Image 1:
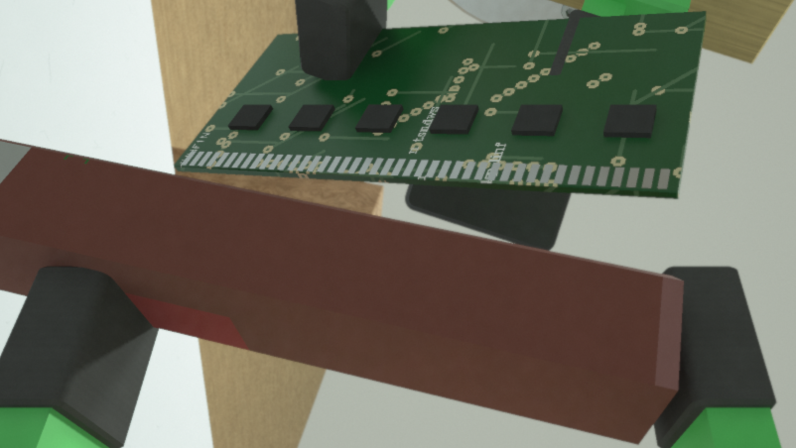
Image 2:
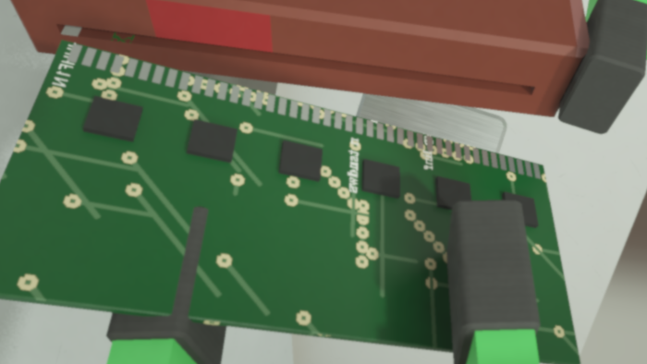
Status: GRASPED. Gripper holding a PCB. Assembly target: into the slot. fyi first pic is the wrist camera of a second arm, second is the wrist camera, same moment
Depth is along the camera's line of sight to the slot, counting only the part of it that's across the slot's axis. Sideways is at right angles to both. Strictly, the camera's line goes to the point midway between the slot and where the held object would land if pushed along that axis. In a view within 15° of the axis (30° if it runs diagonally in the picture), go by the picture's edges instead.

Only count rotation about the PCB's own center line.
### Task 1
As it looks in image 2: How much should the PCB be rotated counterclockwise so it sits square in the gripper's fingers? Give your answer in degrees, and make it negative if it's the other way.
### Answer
23.8
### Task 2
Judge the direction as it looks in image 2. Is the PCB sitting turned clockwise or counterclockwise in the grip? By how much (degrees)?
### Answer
clockwise, 23.8 deg
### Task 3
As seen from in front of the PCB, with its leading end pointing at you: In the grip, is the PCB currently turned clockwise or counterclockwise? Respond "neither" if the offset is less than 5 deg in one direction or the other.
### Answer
counterclockwise
